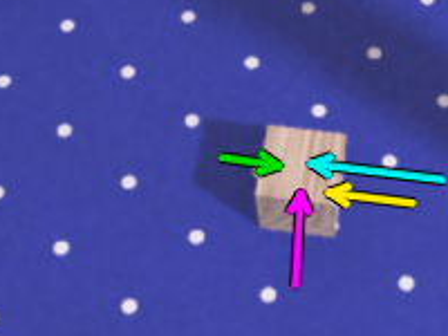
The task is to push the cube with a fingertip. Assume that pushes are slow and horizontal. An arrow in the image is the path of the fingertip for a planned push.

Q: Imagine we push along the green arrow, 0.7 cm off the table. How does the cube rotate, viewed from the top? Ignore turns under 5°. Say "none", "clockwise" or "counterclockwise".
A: clockwise

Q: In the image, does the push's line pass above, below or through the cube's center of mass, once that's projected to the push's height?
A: Above it

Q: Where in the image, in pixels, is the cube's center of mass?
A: [302, 182]

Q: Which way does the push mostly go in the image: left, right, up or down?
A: right

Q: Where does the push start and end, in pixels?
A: From [221, 157] to [278, 165]
